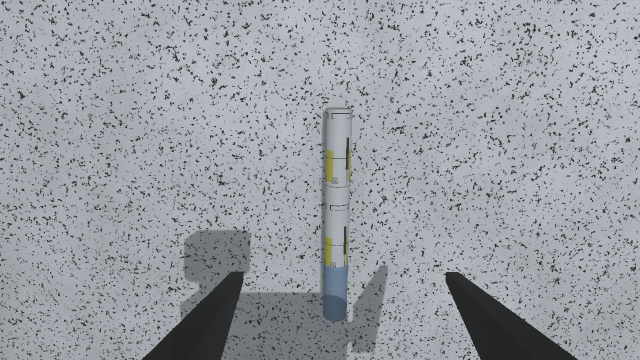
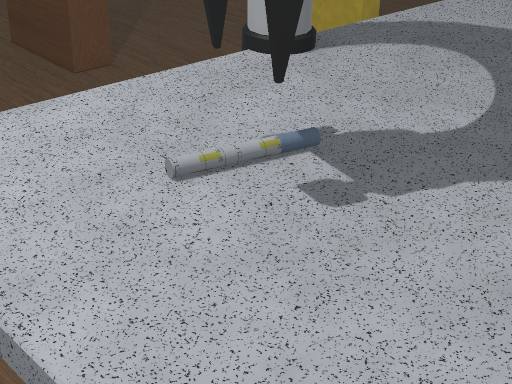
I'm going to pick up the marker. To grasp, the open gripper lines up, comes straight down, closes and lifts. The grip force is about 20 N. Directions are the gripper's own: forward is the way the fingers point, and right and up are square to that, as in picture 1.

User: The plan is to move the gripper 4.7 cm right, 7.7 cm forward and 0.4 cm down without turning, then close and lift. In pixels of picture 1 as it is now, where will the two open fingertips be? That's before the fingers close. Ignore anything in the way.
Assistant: (339, 222) and (480, 223)

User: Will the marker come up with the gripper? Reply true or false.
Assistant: false

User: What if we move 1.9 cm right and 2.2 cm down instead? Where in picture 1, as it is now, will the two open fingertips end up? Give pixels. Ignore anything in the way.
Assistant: (286, 318) and (482, 318)

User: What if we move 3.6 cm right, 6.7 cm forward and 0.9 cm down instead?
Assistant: (322, 235) and (467, 235)

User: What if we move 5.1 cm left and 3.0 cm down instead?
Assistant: (138, 332) and (331, 333)

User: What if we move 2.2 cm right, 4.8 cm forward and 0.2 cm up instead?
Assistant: (297, 230) and (457, 231)
